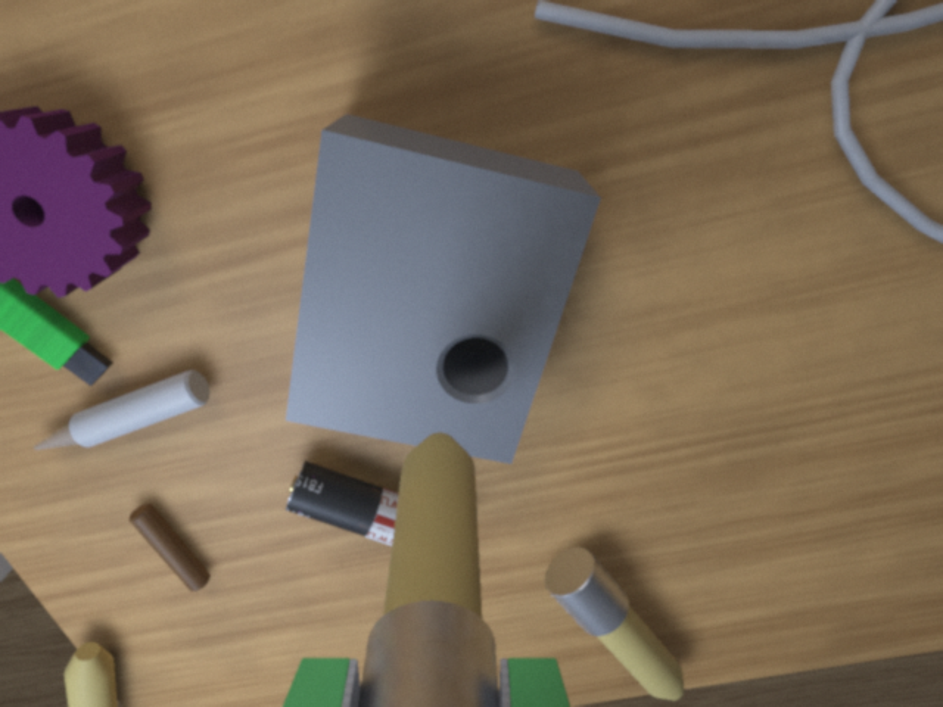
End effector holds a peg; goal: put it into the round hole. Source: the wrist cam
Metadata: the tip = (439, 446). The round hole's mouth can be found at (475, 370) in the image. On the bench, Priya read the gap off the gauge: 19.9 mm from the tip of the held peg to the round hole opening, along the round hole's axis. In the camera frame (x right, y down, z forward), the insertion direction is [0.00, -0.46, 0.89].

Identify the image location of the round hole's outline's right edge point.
(508, 370)
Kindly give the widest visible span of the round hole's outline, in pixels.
66
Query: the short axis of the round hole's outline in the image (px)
58
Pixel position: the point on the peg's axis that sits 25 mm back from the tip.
(437, 500)
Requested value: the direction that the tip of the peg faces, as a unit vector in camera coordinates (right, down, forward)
[-0.01, -0.44, 0.90]
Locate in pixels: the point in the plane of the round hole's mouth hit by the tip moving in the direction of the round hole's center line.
(441, 410)
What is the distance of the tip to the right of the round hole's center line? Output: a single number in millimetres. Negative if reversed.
-10.7
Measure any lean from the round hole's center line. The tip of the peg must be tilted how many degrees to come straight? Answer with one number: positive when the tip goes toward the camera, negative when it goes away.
+2°
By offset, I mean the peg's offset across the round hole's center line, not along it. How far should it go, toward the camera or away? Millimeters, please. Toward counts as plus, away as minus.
+15.3 mm
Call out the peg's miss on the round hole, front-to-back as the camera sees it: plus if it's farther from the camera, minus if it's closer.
+15.3 mm
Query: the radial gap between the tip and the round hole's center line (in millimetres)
18.7
